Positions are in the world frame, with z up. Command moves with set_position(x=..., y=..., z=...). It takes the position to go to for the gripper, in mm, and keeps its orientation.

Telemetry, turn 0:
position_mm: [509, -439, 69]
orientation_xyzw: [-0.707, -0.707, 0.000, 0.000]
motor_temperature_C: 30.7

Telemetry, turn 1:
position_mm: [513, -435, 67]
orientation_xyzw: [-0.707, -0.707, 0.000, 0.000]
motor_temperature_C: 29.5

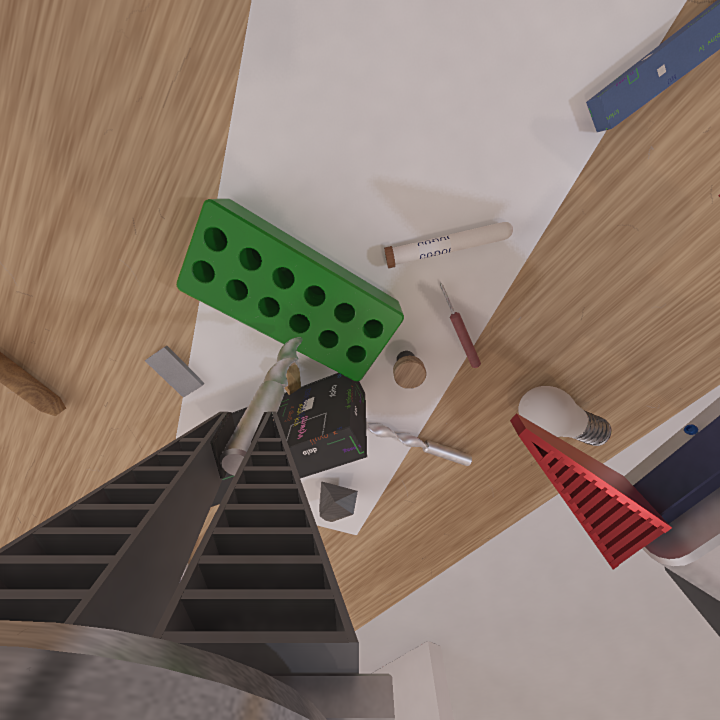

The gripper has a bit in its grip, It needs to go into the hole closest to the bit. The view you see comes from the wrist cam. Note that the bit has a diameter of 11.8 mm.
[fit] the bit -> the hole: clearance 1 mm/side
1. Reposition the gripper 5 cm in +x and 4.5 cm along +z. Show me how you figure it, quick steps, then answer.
Now at [513, -435, 67]
Move by [50, 0, 45]
x: 513 + 50 = 563
y: -435 + 0 = -435
z: 67 + 45 = 112
Final answer: set_position(x=563, y=-435, z=112)
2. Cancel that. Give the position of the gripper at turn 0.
[509, -439, 69]
